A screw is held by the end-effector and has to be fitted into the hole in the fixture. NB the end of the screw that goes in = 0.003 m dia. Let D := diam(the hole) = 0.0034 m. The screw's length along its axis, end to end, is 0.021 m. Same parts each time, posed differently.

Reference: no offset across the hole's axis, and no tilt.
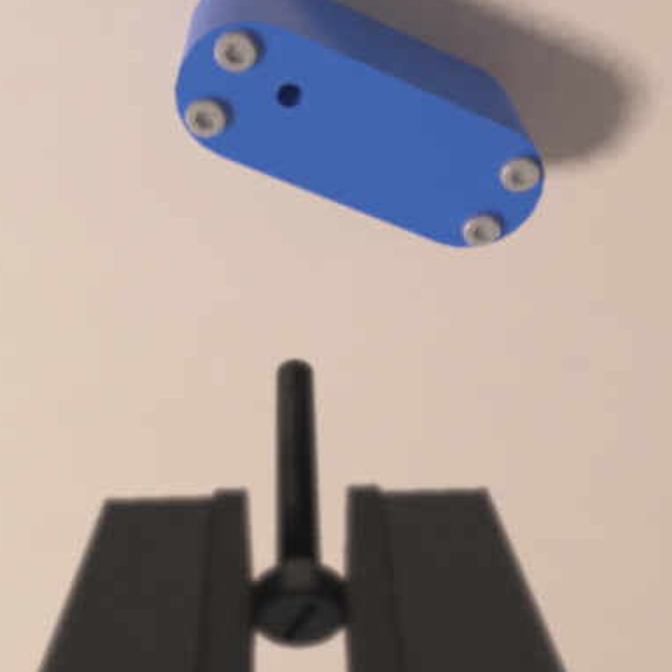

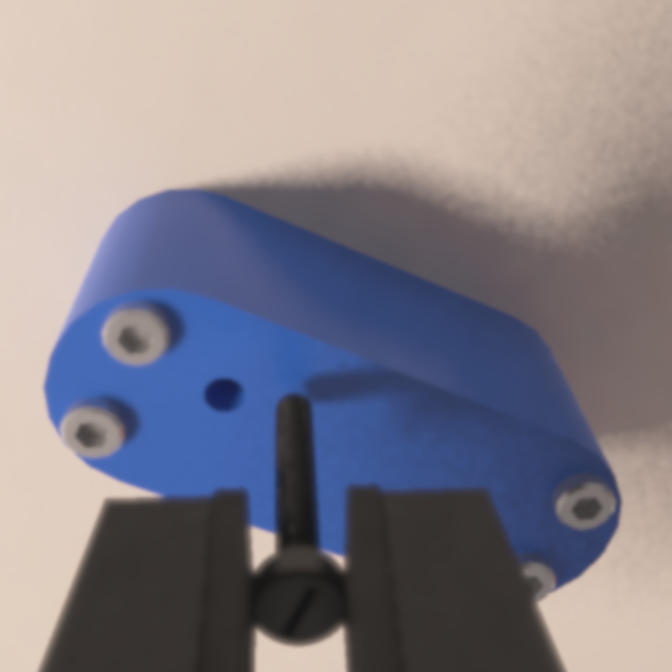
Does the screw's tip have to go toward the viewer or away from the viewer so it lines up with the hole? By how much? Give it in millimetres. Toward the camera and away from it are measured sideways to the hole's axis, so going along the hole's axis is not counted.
Away, 0.6 mm
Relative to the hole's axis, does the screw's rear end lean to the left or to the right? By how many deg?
0 deg
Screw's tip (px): (293,408)
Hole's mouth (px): (224,395)
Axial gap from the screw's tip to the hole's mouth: 2.2 mm

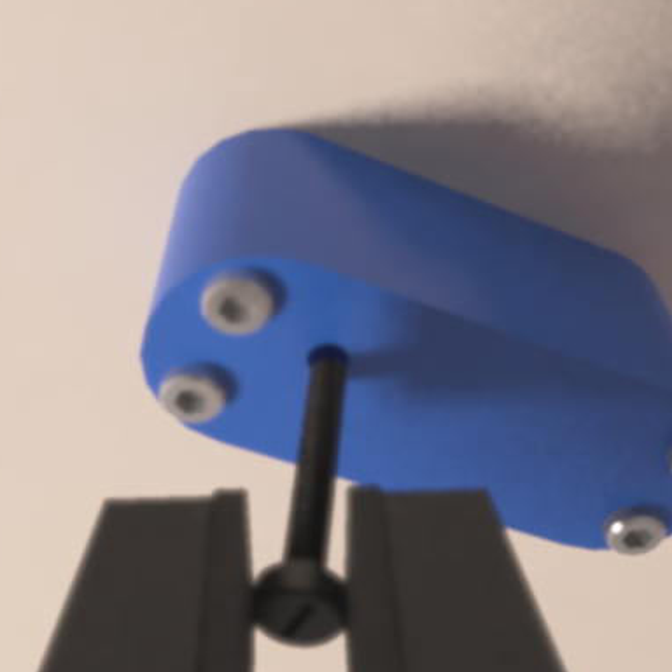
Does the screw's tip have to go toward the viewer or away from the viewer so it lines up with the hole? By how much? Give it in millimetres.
Toward, 1.0 mm
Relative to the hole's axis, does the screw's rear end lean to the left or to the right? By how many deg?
Left, 6 deg
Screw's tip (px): (328,371)
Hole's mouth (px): (328,360)
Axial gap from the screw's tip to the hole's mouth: 0.3 mm

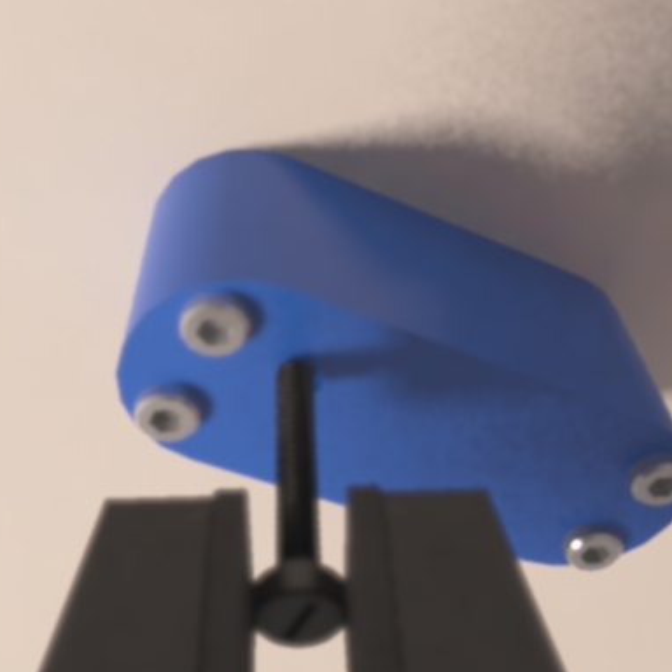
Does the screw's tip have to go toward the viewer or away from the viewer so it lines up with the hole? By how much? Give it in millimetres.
Away, 1.3 mm
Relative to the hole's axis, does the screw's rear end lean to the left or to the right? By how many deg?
0 deg
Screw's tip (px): (294,371)
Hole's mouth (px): (302,381)
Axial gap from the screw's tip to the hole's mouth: 0.3 mm

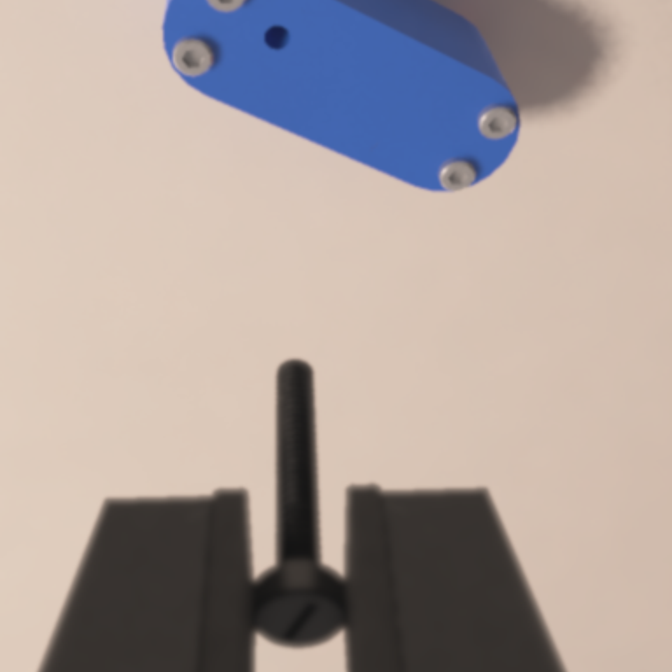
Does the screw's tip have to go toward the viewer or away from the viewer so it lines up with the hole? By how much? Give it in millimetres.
Toward, 1.5 mm
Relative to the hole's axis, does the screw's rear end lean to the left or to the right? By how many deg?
Left, 2 deg
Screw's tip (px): (294,371)
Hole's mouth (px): (277,37)
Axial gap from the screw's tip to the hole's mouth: 56.8 mm

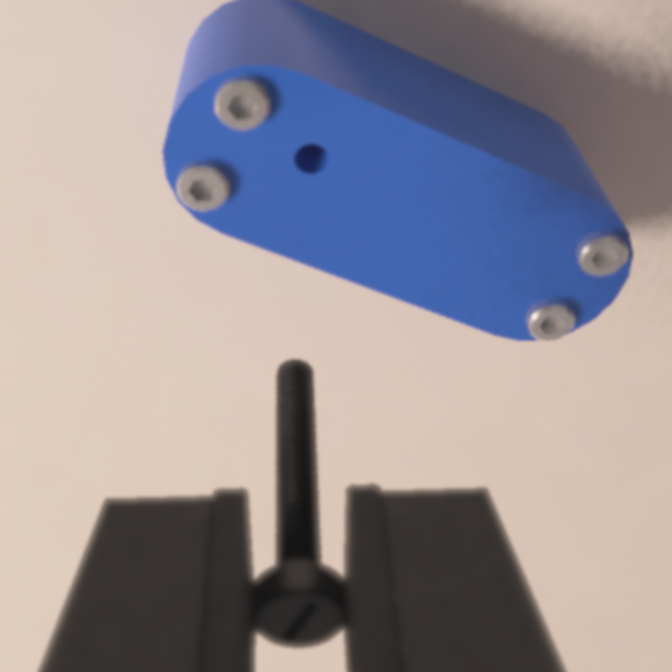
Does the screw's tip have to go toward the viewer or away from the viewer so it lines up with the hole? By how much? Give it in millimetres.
Toward, 5.3 mm
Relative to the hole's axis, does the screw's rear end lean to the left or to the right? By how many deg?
0 deg
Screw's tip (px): (294,371)
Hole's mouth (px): (311,159)
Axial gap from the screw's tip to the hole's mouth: 24.9 mm

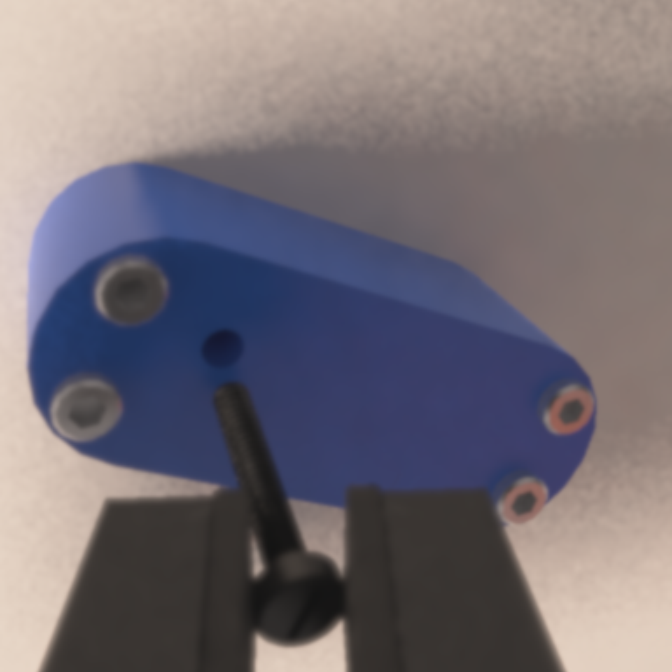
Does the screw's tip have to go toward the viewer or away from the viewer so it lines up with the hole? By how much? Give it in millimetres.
Toward, 3.4 mm
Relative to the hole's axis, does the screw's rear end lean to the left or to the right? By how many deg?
Left, 2 deg
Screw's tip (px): (230,395)
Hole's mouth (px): (222,348)
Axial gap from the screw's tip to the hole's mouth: 1.3 mm

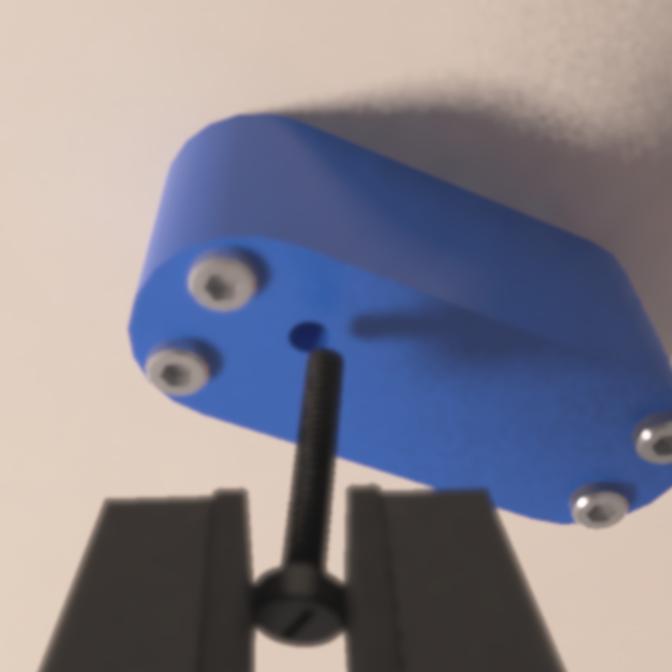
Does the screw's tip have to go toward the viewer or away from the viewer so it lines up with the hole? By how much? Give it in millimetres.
Away, 0.7 mm
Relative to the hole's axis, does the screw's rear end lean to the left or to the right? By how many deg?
Left, 5 deg
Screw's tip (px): (325,359)
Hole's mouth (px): (309,337)
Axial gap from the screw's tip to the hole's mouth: 3.5 mm
